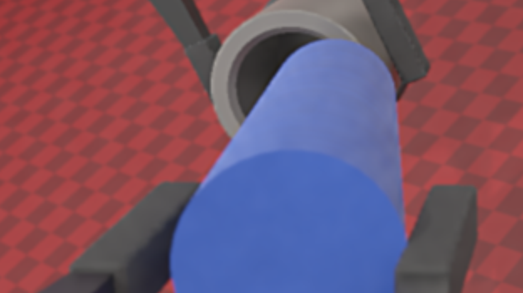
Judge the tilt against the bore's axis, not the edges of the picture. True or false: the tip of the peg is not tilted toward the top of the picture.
True
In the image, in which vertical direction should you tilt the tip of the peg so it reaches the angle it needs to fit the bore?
Up
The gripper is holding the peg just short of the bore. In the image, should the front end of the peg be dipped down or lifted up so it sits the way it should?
up
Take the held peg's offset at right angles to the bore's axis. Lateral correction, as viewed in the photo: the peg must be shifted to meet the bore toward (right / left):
Left
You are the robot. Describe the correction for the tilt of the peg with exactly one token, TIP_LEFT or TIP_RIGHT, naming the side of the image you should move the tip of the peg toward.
TIP_RIGHT
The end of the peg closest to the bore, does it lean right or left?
It leans left.
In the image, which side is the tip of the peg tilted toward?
Left
